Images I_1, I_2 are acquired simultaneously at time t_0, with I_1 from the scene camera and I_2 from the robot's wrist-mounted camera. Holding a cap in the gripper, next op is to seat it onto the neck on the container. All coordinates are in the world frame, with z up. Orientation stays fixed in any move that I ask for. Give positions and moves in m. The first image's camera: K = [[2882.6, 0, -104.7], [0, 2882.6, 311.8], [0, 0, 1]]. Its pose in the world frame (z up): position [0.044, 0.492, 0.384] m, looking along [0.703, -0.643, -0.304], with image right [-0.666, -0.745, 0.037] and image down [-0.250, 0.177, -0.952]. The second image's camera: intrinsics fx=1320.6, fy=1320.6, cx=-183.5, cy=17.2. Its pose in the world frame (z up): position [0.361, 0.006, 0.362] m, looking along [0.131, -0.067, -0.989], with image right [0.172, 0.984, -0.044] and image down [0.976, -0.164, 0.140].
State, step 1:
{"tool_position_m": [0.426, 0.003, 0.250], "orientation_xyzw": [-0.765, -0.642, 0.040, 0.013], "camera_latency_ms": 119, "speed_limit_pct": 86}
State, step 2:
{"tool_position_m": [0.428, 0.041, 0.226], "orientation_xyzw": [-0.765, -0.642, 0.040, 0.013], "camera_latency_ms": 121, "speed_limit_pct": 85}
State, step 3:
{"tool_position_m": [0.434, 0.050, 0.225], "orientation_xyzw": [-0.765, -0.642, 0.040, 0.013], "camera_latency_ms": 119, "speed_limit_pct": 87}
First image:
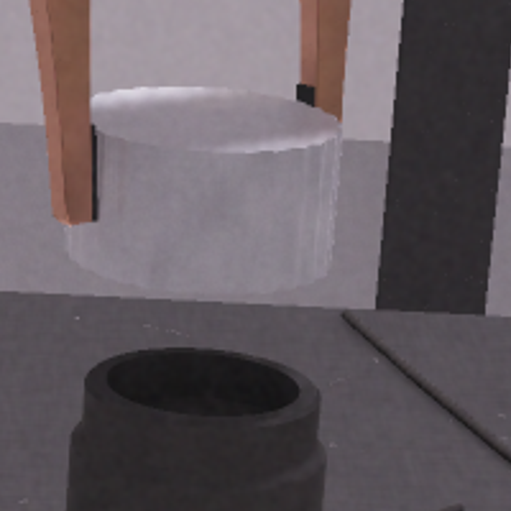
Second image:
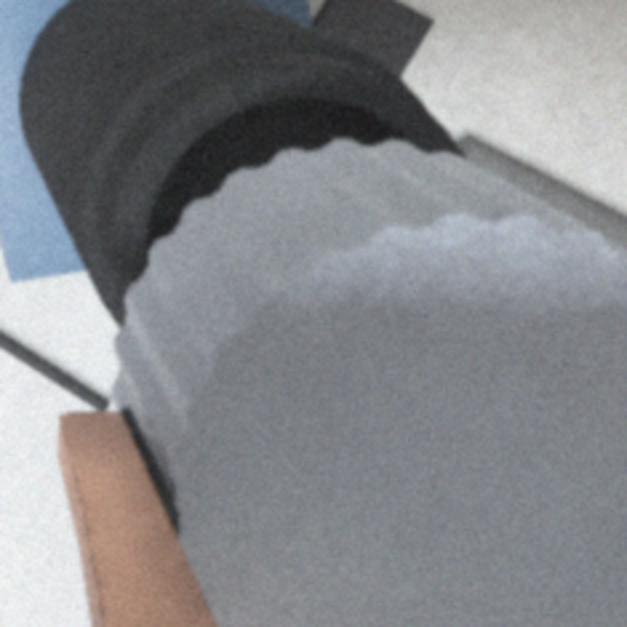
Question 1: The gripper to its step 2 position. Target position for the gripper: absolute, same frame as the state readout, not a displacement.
[0.428, 0.041, 0.226]
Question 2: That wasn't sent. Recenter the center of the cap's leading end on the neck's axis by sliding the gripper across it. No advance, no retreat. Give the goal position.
[0.427, 0.053, 0.225]
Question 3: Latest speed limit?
87%
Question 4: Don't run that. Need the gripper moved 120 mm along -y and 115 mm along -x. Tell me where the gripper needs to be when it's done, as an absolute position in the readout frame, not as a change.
[0.319, -0.070, 0.225]
